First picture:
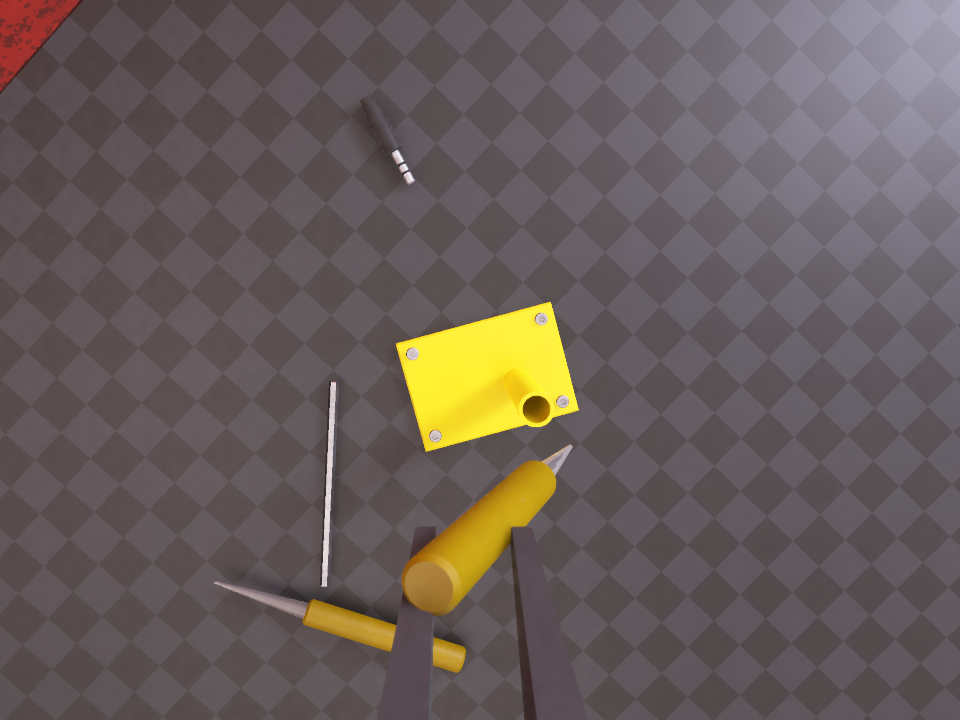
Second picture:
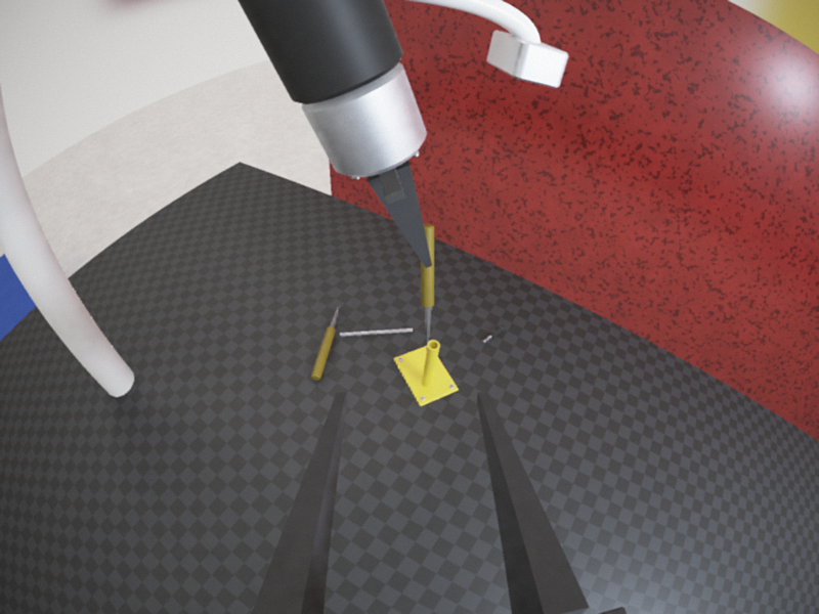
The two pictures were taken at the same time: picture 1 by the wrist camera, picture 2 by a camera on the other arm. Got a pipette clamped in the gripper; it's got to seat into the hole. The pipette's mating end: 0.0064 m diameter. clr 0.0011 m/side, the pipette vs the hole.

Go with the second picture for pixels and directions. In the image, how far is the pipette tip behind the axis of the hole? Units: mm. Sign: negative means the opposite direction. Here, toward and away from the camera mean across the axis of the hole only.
-11.0
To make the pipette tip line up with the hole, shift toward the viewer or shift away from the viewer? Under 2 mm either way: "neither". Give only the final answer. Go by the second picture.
Away
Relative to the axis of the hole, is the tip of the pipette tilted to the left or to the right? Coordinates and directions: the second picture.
Right
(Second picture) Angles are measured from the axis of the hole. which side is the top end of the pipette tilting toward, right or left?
left
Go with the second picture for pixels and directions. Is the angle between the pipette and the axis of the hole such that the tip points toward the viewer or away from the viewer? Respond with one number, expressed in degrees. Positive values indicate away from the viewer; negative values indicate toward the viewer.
-20
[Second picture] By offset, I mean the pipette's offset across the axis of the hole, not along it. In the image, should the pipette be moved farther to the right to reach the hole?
Yes
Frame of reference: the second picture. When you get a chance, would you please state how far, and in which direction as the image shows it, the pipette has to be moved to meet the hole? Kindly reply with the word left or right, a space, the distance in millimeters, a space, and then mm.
right 5.1 mm
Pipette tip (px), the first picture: [570, 446]
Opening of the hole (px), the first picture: [536, 409]
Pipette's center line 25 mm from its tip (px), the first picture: [549, 467]
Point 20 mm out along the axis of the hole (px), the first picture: [544, 420]
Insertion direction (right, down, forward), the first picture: [-0.02, -0.09, 1.00]
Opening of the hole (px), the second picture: [433, 345]
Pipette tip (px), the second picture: [427, 344]
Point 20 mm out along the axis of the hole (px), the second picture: [436, 331]
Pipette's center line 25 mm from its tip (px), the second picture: [427, 319]
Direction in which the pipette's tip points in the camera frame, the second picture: [0.03, 0.88, 0.47]
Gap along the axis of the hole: 13.7 mm
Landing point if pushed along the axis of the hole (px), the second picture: [426, 353]
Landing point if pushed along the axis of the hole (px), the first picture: [563, 437]
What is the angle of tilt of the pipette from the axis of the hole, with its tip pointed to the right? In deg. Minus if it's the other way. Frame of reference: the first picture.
+21
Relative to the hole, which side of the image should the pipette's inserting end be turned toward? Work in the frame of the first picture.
Left
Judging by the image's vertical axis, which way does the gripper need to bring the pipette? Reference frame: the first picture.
Up
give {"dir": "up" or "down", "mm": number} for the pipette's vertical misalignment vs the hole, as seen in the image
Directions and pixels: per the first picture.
{"dir": "down", "mm": 8.7}
